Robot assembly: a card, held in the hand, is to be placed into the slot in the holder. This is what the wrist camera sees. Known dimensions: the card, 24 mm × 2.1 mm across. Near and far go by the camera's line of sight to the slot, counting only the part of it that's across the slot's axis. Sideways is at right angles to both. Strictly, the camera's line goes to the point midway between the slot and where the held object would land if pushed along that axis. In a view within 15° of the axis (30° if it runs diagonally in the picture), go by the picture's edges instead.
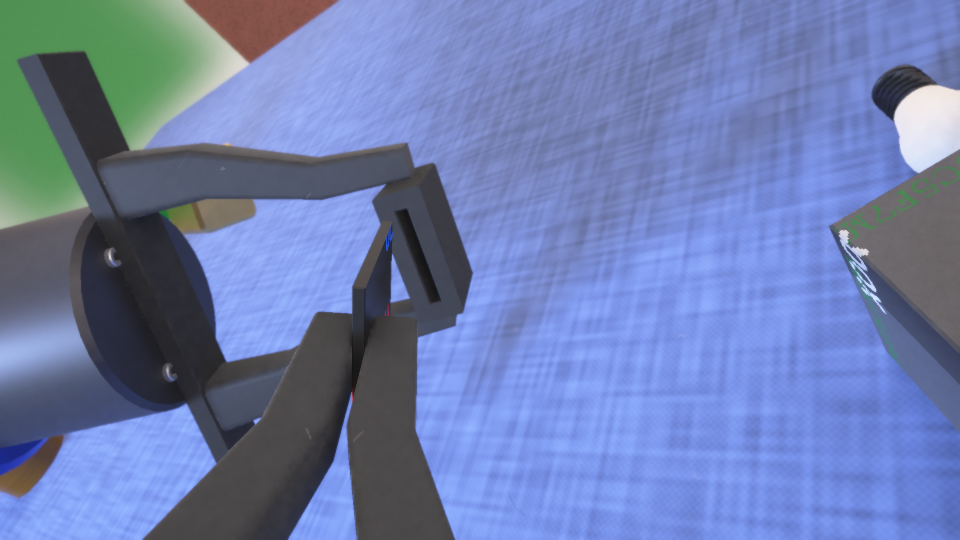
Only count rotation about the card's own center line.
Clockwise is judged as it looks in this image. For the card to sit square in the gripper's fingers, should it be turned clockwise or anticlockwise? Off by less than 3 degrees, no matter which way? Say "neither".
neither

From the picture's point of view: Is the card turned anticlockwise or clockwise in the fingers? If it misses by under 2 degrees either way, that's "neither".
neither
